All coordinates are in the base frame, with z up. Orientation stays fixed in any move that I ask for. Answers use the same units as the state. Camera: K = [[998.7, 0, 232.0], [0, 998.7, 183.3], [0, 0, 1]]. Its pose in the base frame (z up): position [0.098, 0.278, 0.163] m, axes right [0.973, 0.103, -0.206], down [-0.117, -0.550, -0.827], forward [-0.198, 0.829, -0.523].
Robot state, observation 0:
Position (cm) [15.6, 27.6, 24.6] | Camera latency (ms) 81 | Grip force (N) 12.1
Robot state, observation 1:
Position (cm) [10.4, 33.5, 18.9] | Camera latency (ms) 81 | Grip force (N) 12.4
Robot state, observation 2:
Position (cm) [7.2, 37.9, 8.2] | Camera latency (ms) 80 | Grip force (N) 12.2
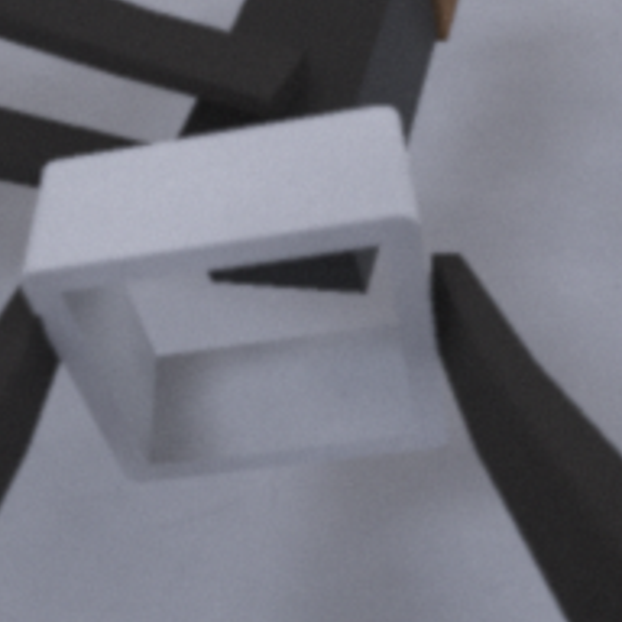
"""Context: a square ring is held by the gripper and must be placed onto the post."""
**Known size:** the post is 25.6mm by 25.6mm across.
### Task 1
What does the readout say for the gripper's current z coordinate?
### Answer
8.2

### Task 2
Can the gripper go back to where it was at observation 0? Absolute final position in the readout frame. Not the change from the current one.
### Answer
[15.6, 27.6, 24.6]

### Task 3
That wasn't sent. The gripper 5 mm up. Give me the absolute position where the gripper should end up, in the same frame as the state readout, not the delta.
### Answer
[7.2, 37.9, 8.7]

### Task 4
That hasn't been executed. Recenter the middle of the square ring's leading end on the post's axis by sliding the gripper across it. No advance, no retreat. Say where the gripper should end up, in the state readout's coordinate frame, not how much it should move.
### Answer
[7.0, 38.1, 7.5]
